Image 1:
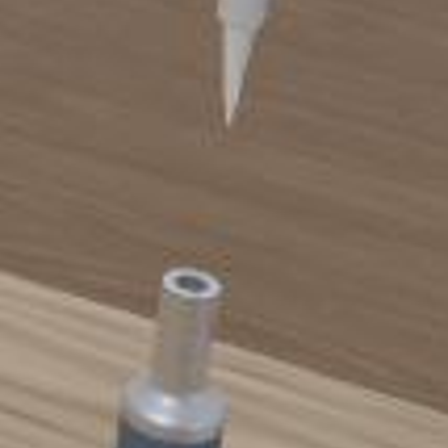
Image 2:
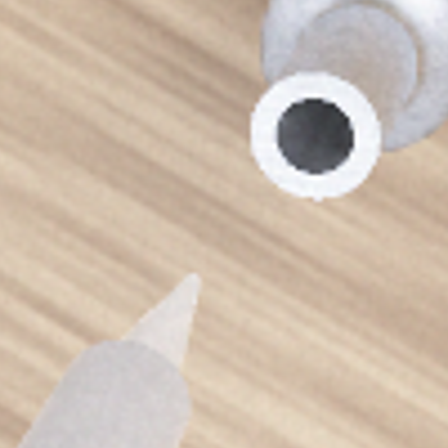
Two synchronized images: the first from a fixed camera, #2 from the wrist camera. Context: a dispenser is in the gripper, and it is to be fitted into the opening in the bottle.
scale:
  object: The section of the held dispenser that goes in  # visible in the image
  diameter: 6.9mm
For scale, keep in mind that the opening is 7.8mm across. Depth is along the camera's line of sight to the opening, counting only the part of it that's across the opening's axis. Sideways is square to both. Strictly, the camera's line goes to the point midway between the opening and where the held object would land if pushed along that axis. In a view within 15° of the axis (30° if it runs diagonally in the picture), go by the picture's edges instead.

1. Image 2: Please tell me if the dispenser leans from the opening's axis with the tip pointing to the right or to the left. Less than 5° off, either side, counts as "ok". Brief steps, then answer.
Tip at (192,281)
30 mm back along its center line: (109,429)
If it were straight, that would be at (100,428)
The difference has a component of 8.1 px to the right
At about 13.61 px/mm, that's 8.1 / 13.61 = 0.6 mm
Its rear end leans asin(0.6 / 30) = 1° that way, so its tip points to the left
Answer: ok
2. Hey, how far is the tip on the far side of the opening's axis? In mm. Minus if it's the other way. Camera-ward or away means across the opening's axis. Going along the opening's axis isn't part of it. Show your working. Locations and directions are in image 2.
Image 2: tip at (192,281), opening at (314,136)
Image 1: tip at (228,122), opening at (191,283)
Let g be the gap along the axis, d the offset away from image 2's camera, and s the offset to the right in image 2
s ≈ -2.6 mm
In image 2 it looks 15.4 mm out along the axis: 0.35 g + 0.94 d + 0.01 s = 15.4
In image 1 it looks 35.8 mm out along the axis: 0.89 g + 0.44 d + 0.12 s = 35.8
Solving: g = 39.8 mm, d = 1.6 mm
Answer: 1.6
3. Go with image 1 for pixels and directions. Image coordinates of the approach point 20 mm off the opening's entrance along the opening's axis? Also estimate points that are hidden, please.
(203,203)
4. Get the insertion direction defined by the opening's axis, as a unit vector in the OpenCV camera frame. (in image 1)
[-0.09, 0.96, 0.28]
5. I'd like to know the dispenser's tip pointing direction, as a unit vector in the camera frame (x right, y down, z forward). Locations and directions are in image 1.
[-0.07, 0.96, 0.28]
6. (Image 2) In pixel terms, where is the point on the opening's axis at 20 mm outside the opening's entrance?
(274,204)
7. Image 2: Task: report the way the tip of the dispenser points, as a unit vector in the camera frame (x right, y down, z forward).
[0.26, -0.43, 0.86]
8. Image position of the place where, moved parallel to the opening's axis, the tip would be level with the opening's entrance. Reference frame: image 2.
(284,134)
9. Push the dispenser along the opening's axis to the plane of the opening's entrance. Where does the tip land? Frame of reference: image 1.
(204,284)
